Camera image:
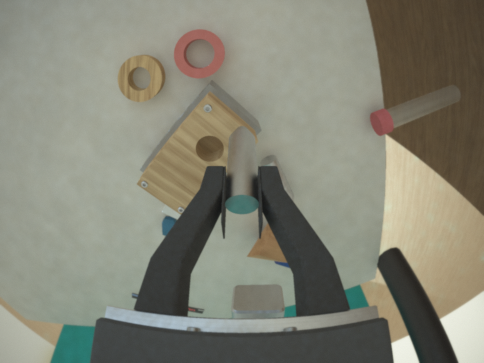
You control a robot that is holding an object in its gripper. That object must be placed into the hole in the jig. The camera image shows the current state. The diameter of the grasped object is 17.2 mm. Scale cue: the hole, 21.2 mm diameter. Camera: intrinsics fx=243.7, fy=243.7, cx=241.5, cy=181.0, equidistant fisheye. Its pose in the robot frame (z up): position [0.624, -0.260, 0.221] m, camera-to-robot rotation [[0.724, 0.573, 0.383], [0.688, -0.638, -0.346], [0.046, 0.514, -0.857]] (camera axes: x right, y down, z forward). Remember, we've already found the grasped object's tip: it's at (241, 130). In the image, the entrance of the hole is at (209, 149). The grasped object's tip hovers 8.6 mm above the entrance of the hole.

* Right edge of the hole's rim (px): (223, 149)
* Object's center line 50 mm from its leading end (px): (241, 187)
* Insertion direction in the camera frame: [-0.05, -0.51, 0.86]
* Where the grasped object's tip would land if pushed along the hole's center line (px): (241, 126)
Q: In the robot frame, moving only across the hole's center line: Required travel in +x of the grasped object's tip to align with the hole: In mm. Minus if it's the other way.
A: -6
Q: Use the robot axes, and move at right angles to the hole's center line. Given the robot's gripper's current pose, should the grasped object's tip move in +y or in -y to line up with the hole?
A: -y
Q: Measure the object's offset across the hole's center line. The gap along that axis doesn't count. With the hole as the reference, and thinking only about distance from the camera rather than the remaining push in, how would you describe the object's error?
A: Closer to the camera than the target
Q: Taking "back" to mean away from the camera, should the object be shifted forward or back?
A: back
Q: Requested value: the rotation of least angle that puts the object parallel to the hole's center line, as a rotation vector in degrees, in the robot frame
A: [-15, -11, 0]
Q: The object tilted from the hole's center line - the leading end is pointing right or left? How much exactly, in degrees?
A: Right, 1.3°
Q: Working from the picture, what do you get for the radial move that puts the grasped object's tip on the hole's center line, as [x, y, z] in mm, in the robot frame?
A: [-5.6, -28.4, 0.0]
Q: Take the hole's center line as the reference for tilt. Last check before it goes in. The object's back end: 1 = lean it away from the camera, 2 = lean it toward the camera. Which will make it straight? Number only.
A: 2
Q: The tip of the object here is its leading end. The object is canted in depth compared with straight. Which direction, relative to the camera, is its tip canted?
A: Toward the camera
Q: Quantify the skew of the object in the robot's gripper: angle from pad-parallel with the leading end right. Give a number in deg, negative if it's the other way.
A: 0.0
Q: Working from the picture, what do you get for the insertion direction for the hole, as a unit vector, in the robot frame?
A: [0.00, 0.00, -1.00]
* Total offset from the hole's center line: 29 mm
